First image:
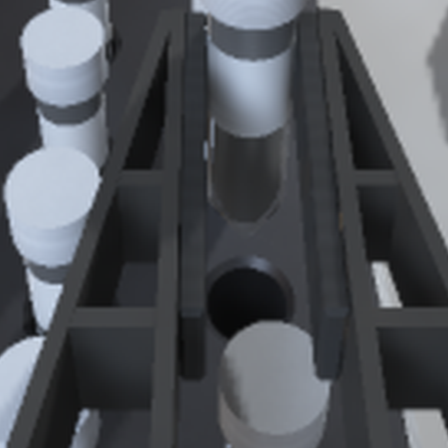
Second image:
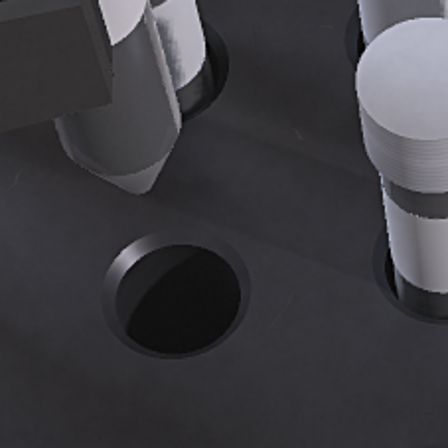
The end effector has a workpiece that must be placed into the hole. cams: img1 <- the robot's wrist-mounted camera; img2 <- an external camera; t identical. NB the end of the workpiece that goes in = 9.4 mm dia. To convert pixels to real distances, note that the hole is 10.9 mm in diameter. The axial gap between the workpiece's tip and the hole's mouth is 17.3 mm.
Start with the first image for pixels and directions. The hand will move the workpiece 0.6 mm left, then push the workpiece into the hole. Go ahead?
No. That move goes the wrong way. Move the workpiece 0.6 mm right. Then push it straight in.
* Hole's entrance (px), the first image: (246,300)
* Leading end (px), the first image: (244,228)
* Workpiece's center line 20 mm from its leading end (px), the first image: (248,127)
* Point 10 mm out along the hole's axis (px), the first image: (248,259)
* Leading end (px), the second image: (138,181)
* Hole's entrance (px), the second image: (176,292)
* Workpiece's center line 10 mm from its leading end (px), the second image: (116,112)
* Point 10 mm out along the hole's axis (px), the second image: (157,234)
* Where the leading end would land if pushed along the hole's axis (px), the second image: (172,286)
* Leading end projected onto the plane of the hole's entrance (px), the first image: (242,302)
